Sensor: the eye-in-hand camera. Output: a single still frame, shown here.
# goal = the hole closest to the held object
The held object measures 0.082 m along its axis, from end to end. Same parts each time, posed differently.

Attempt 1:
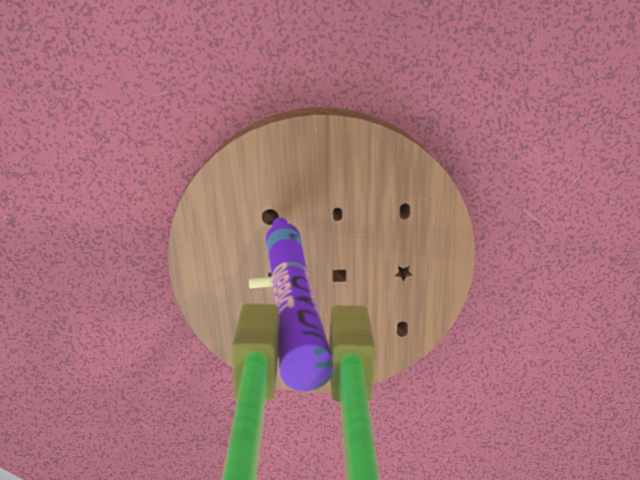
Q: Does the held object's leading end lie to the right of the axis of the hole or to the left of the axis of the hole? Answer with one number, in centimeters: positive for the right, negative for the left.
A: 0.39
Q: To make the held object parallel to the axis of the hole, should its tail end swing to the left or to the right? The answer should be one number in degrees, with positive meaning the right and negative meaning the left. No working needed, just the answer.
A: -6.8
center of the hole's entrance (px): x=270, y=217
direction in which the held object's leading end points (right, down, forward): [-0.13, -0.39, 0.91]
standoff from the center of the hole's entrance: 0.58 cm

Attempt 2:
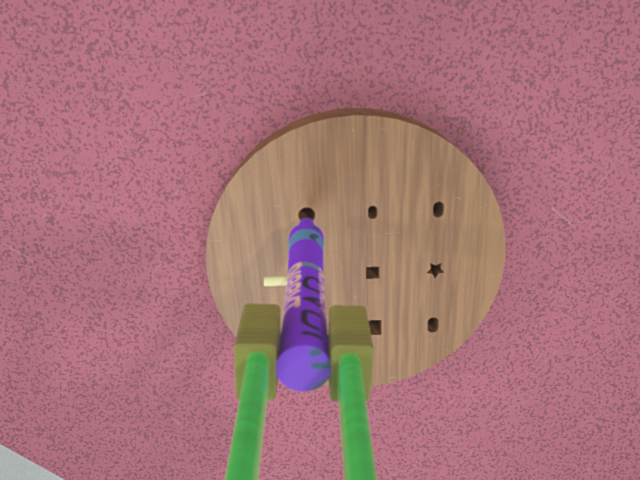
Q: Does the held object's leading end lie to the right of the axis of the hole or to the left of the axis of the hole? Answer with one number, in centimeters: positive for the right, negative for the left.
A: 0.00
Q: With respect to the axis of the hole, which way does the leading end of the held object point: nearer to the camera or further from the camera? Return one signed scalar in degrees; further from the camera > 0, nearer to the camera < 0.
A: 0.0
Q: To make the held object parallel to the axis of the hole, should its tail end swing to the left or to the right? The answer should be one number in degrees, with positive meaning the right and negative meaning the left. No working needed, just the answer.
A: 0.0
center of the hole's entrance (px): x=306, y=215
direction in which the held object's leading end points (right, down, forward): [-0.02, -0.39, 0.92]
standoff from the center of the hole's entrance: 0.95 cm

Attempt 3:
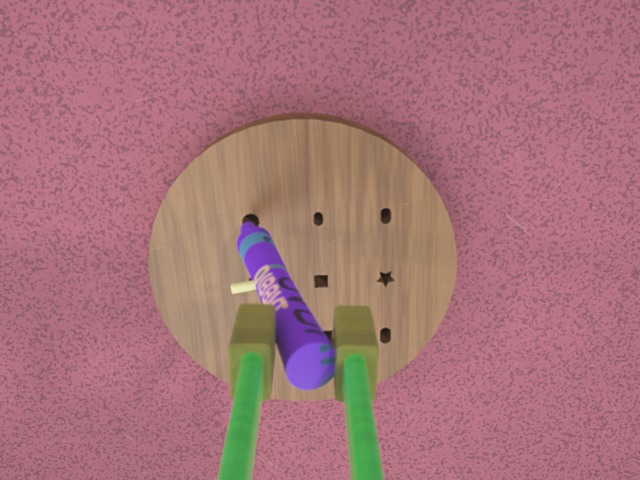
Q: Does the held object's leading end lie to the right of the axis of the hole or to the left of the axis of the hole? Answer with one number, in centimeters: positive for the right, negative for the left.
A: -0.02
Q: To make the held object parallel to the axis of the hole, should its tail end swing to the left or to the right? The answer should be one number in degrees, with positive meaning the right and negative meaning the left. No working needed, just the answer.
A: -15.1
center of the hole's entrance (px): x=250, y=222
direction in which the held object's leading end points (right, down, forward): [-0.28, -0.37, 0.89]
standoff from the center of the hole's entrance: 0.68 cm

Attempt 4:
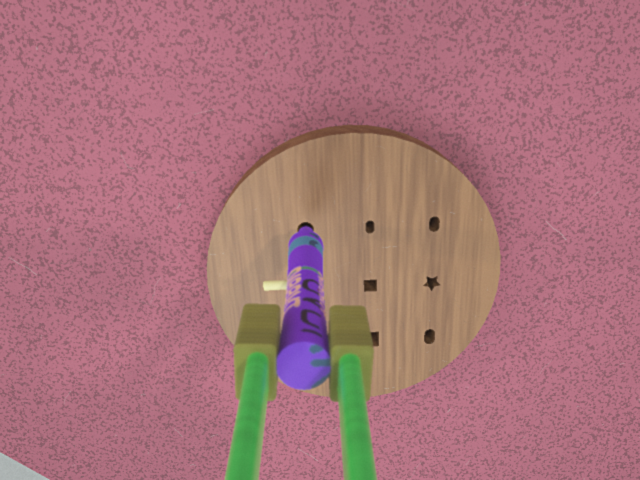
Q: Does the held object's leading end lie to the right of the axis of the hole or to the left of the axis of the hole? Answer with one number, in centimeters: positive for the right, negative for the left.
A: 0.02
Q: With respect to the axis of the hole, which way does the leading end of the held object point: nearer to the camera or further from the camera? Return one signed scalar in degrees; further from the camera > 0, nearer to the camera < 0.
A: 2.2
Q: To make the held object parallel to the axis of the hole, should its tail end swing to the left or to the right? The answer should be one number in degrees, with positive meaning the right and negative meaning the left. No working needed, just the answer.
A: -0.1
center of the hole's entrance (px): x=305, y=229
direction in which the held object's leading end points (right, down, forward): [-0.02, -0.34, 0.94]
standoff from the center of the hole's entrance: 1.16 cm

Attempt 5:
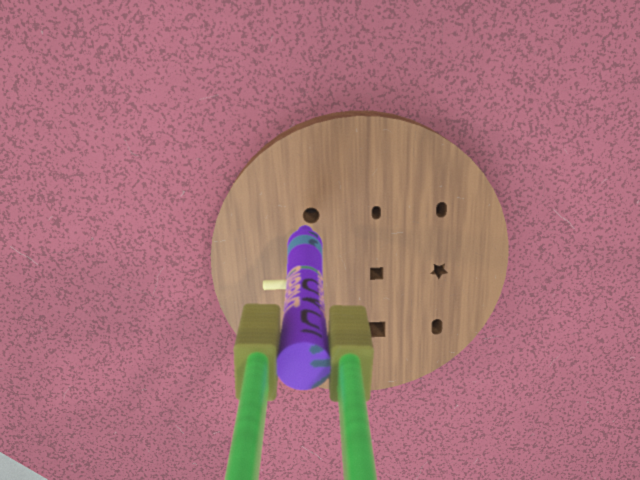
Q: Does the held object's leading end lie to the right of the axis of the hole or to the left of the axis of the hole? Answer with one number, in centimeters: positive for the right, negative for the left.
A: -0.21
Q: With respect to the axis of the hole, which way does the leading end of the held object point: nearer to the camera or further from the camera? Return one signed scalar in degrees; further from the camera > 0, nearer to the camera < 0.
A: -0.1
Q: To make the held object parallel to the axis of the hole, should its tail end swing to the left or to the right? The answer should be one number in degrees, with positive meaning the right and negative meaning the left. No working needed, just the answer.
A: -0.3
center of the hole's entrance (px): x=311, y=215
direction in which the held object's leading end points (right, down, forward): [-0.02, -0.35, 0.94]
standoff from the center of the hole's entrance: 1.12 cm
